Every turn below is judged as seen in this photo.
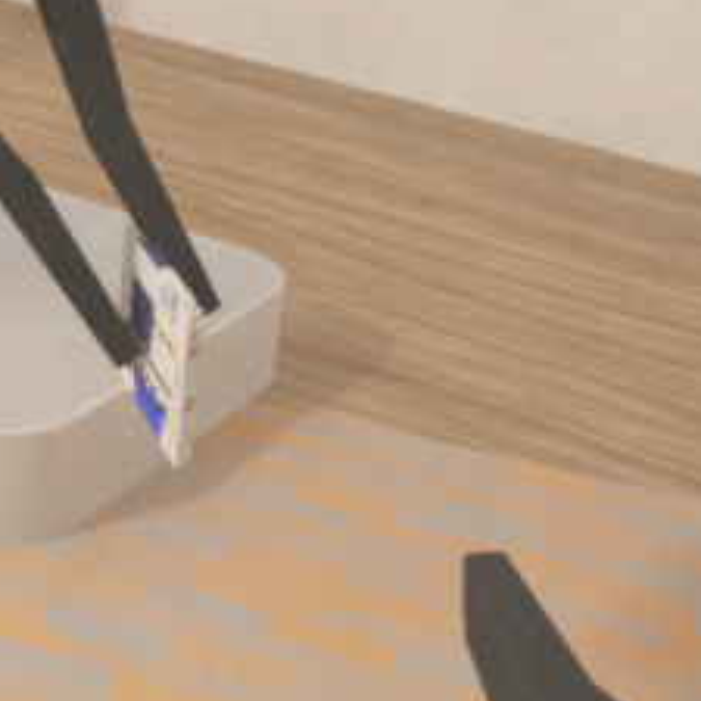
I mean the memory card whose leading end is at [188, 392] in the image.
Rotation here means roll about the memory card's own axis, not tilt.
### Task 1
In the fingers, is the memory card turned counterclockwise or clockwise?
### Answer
clockwise
